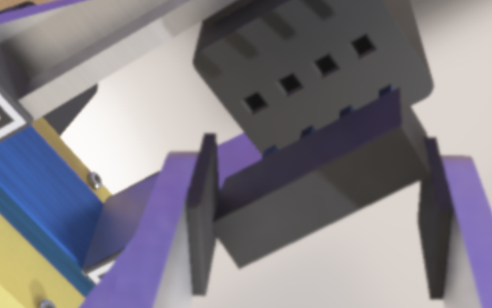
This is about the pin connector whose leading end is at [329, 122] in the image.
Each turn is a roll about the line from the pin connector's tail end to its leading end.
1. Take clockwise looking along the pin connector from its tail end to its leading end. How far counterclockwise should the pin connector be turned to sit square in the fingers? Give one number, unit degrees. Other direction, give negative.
-32
